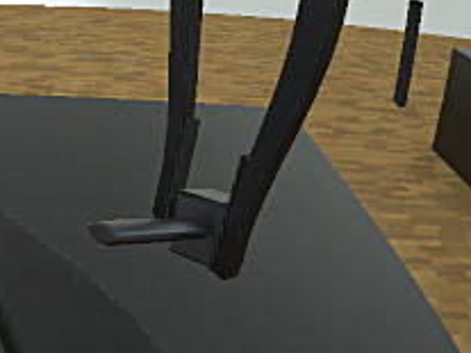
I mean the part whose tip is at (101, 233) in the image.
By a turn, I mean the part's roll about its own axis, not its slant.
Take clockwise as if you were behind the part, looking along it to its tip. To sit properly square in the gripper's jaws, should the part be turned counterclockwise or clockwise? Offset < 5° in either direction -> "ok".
counterclockwise
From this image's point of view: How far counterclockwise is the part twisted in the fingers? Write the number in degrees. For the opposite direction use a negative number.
16
